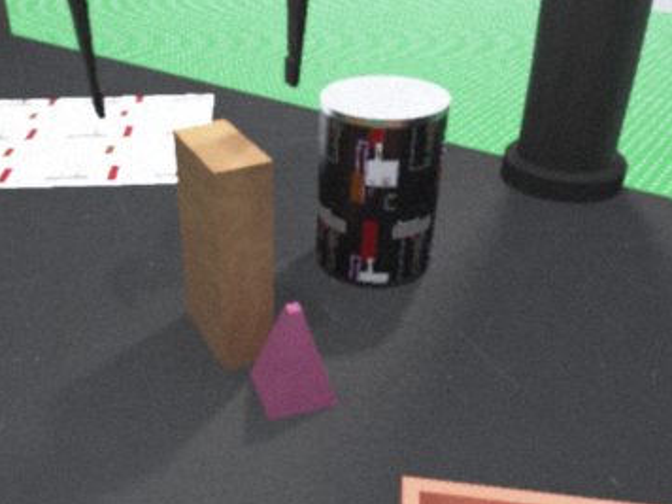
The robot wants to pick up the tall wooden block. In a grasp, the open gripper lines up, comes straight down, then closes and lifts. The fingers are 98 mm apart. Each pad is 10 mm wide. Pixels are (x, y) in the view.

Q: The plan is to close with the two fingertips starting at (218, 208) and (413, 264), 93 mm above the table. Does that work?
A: No.
